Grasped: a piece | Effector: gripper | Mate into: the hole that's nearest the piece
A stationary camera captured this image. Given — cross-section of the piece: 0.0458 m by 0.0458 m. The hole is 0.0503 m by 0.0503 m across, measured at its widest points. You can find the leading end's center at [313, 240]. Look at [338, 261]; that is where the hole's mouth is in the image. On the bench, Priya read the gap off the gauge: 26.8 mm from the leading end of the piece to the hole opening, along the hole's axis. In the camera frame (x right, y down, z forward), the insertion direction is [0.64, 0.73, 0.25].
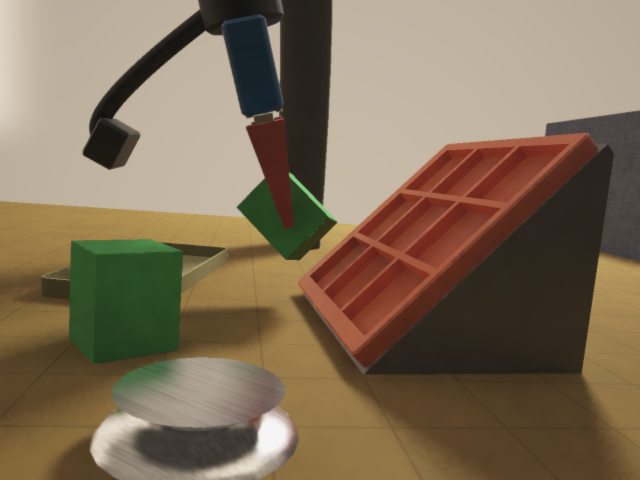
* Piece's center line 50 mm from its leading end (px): [271, 195]
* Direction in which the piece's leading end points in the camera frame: [0.68, 0.71, -0.16]
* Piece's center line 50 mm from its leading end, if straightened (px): [271, 192]

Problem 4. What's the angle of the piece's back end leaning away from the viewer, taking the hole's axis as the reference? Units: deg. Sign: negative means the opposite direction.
23

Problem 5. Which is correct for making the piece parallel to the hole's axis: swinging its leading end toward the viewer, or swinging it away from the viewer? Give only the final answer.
Away

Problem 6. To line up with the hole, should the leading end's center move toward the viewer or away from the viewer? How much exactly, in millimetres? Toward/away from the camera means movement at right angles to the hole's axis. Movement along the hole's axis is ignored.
Hard to tell from this view: somewhere between 1 mm toward and 11 mm away. I'd look again from closer, or from another side.

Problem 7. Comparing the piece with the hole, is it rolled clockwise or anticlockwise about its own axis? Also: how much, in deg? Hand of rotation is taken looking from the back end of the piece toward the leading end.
Clockwise, 9 degrees

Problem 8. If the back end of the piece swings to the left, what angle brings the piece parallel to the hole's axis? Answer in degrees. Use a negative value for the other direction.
-2

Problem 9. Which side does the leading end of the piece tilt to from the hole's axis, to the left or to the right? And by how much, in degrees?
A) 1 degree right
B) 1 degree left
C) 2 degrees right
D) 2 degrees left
C

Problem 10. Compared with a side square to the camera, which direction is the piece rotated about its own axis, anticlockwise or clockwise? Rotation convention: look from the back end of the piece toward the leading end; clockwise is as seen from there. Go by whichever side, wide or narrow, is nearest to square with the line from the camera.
Clockwise
